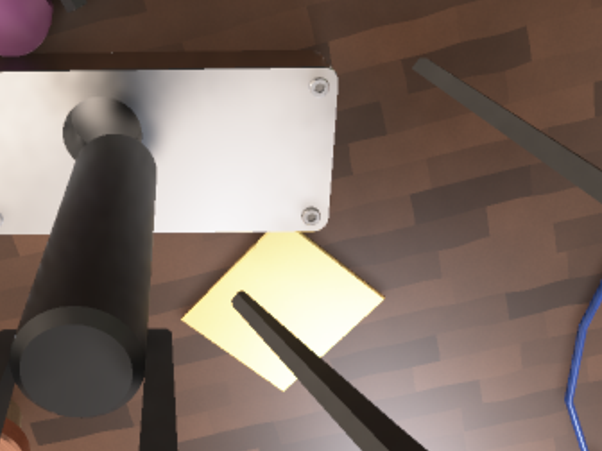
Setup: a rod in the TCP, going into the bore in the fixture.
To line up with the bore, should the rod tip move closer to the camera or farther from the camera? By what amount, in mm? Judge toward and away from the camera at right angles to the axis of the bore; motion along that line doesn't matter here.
4.7 mm closer
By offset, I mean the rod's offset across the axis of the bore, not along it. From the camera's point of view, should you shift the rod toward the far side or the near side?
The near side
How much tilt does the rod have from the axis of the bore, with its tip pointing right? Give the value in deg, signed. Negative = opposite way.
0.0
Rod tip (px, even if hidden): (116, 169)
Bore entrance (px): (102, 134)
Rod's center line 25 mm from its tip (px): (107, 211)
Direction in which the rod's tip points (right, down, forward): [0.00, -0.36, 0.93]
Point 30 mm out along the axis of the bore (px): (90, 178)
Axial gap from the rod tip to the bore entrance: 10.9 mm
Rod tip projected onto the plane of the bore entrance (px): (119, 154)
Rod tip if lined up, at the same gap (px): (98, 148)
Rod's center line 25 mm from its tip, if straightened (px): (107, 211)
